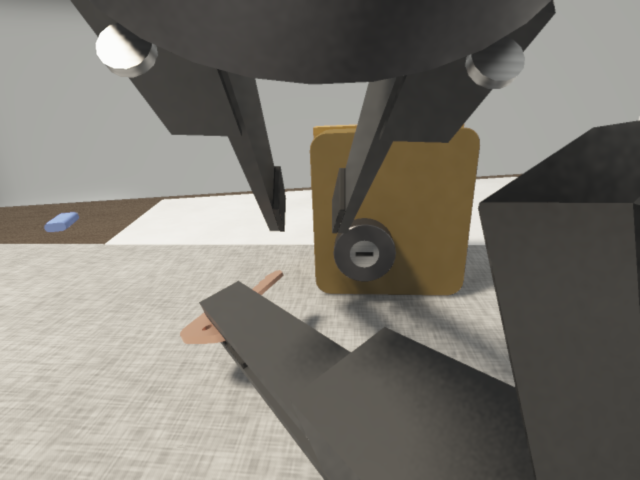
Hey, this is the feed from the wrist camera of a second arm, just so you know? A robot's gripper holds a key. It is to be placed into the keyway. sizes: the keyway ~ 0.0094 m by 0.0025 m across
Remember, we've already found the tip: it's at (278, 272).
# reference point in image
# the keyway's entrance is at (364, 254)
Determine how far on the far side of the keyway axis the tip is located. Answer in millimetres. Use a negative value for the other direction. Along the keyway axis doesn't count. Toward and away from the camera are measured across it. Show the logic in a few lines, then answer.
Tip at (278, 272), keyway at (364, 254)
Gap along the axis ≈ 17.8 mm
Pushed straight in, it lands at (285, 257)
Its miss has a component of 18.5 px to the far side
Scale that way ≈ 1.75 px/mm
Offset = 18.5 / 1.75 = 10.6 mm
Answer: 10.6
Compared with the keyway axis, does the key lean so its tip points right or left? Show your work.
Tip at (278, 272)
50 mm back along its center line: (208, 331)
If it were straight, that would be at (250, 334)
The difference has a component of 44.6 px left
At about 2.78 px/mm, that's 44.6 / 2.78 = 16.0 mm
Its back end leans asin(16.0 / 50) = 19° that way, so its tip points right
Answer: Right
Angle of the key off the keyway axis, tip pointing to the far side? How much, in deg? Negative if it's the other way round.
-6
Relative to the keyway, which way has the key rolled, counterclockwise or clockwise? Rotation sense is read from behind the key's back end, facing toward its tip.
Counterclockwise
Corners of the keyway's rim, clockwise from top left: (355, 251), (373, 251), (373, 256), (355, 256)
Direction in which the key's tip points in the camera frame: [0.43, -0.36, 0.83]
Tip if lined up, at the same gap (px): (365, 268)
